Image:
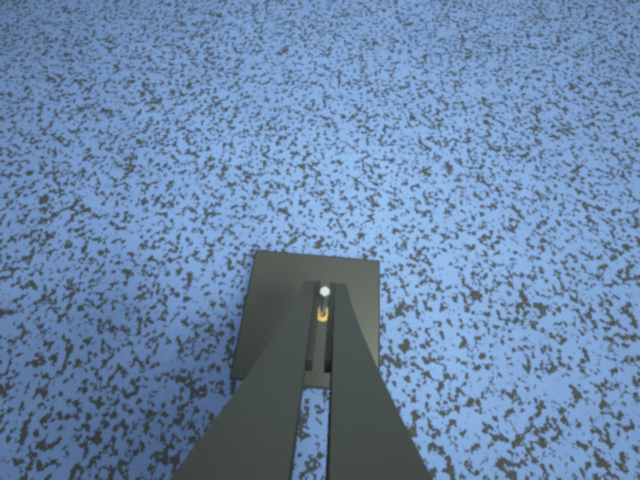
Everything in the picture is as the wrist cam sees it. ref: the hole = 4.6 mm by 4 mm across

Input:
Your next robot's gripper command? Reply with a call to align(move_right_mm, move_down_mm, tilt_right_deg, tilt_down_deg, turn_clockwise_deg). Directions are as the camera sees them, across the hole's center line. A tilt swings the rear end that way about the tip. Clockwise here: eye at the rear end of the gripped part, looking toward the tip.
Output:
align(-0.1, -0.2, 0, 0, 0)
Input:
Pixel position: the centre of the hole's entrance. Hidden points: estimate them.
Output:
[322, 313]
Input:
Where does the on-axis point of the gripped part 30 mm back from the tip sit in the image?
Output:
[324, 296]
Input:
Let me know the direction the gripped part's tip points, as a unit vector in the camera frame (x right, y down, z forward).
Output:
[-0.01, 0.41, 0.91]
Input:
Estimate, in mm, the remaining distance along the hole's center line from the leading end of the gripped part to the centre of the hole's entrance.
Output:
Can't tell exactly when looking along the axis: about 14 to 30 mm. A look from the side would help.
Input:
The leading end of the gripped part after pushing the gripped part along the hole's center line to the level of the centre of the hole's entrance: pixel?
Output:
[322, 313]
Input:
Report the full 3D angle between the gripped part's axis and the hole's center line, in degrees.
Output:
0 degrees
